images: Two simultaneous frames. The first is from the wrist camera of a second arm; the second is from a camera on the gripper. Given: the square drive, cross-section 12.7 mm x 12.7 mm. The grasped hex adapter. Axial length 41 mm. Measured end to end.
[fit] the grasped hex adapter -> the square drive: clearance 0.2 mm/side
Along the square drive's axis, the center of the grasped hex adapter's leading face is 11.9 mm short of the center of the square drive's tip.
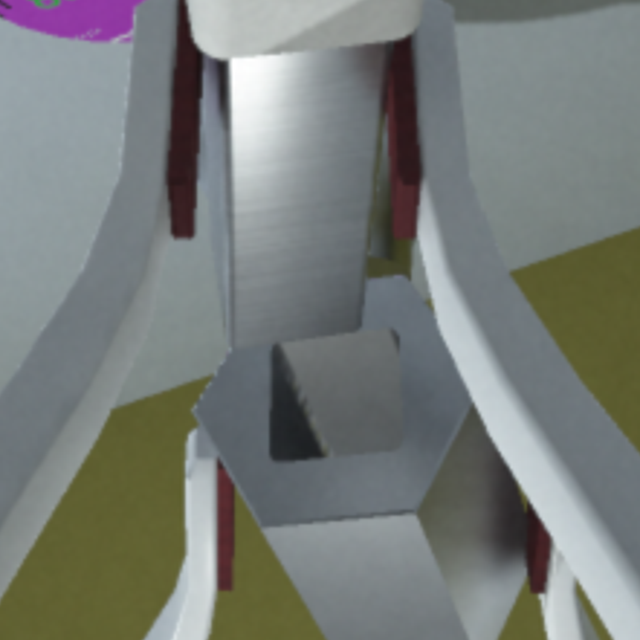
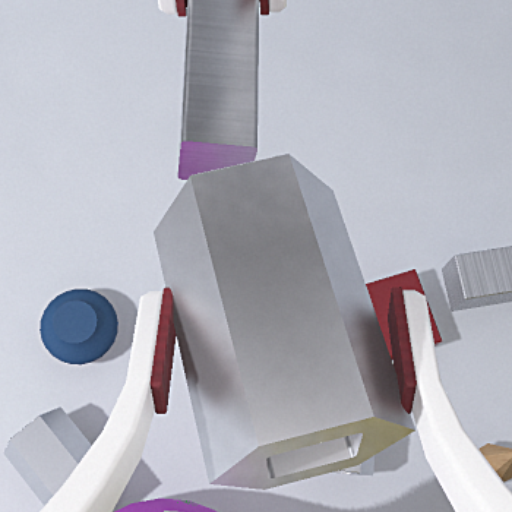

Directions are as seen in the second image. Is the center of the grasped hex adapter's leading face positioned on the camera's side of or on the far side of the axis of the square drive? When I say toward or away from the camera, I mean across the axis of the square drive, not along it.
camera's side

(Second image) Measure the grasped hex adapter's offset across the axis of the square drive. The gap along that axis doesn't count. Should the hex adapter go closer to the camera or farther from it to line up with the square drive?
Farther

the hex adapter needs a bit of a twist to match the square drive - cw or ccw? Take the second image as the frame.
cw

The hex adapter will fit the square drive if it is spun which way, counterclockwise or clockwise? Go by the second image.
clockwise

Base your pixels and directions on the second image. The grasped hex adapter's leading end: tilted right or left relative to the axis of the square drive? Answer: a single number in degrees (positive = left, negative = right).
14

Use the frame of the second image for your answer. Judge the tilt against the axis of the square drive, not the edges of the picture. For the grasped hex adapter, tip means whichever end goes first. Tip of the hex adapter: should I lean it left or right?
Right.

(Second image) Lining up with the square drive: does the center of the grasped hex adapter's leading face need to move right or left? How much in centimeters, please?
left, 0.47 cm

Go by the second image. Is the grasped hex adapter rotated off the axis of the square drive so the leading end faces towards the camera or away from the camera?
away
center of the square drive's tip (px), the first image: [284, 279]
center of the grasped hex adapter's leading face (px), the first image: [335, 393]
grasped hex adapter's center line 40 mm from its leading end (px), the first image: [409, 559]
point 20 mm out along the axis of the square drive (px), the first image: [281, 373]
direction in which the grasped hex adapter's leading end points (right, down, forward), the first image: [-0.24, -0.67, -0.71]
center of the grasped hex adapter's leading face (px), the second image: [243, 209]
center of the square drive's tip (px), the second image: [216, 163]
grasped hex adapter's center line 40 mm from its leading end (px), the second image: [311, 450]
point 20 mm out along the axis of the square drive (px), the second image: [212, 271]
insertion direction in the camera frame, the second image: [0.01, -0.93, 0.37]
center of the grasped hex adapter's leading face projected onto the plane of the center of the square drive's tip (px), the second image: [245, 144]
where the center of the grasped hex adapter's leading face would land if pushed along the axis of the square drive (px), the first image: [340, 337]
